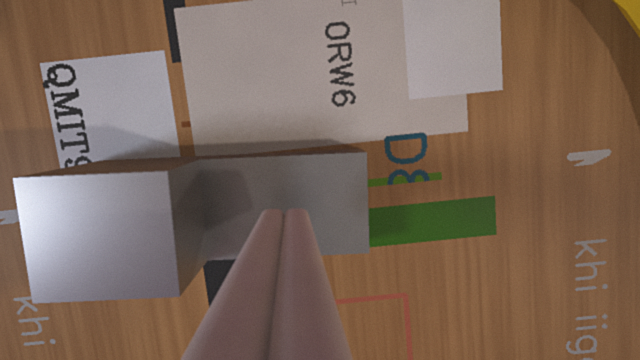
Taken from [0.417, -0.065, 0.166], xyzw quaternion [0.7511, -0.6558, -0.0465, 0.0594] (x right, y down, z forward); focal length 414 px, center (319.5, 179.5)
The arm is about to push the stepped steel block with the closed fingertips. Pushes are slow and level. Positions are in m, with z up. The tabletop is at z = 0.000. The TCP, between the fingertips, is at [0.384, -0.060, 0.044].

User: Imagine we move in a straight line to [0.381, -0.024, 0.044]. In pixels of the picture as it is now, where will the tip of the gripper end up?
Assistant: [163, 219]

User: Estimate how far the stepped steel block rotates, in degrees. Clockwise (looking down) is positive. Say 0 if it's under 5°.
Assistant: 0

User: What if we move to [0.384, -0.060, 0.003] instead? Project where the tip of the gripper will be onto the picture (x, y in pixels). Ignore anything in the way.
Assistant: [293, 199]
